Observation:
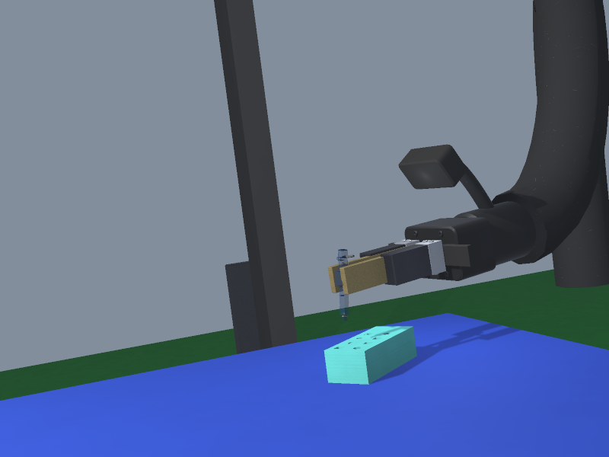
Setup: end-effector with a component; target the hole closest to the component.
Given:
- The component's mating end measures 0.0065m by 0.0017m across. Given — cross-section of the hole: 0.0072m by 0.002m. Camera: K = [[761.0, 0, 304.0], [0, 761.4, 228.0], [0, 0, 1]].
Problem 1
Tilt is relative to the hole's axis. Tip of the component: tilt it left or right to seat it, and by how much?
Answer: Right by 6°
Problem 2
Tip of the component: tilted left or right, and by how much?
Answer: Left by 6°
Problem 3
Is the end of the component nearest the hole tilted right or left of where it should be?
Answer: left
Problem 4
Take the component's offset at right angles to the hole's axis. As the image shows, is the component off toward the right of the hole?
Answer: No
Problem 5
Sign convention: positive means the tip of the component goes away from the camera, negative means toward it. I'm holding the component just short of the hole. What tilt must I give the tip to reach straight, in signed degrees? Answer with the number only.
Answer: 15
